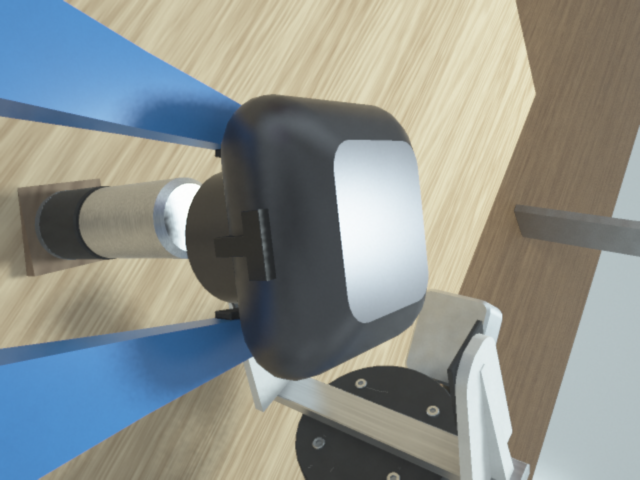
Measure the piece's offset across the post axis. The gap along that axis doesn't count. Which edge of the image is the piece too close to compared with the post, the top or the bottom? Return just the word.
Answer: bottom

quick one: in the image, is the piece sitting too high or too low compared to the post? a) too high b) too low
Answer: b

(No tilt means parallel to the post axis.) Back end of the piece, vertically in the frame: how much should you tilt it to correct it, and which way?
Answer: 2°, down

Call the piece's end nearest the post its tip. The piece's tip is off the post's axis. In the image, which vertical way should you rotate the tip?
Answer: Up

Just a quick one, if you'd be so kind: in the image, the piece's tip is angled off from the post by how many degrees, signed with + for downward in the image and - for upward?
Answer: +2°
